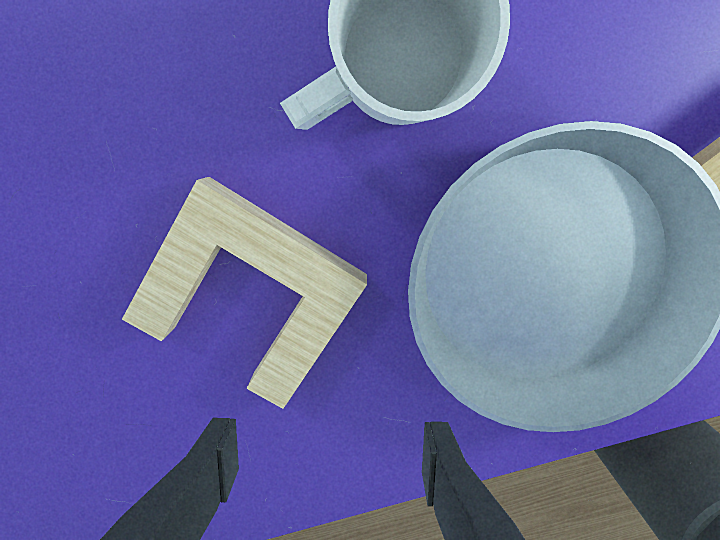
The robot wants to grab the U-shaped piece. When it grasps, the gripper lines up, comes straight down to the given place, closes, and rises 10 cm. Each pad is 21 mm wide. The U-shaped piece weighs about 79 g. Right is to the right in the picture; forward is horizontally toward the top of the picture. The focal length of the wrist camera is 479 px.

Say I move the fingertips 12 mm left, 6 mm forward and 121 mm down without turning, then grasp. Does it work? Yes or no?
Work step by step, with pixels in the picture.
Open fingertips: (268, 307) and (378, 308)
Their height above the table: 13 mm
Way in: clear.
The fingers overlap it by 9 mm from their tips.
Width at the pads: 41 mm
Once gripped, the pads press on it head-on.
Weight: about 79 g
Center of mass: (253, 285), 43 mm horizontally from the middle of where it's gripped
The pads can hold that.
Answer: Yes
